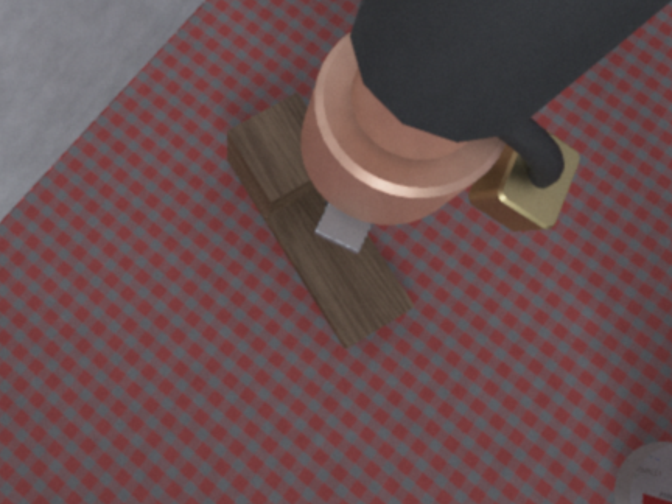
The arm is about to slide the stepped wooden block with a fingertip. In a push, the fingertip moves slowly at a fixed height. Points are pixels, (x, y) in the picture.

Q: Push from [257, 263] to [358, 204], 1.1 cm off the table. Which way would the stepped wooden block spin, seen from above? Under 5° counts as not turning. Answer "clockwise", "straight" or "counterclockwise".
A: counterclockwise
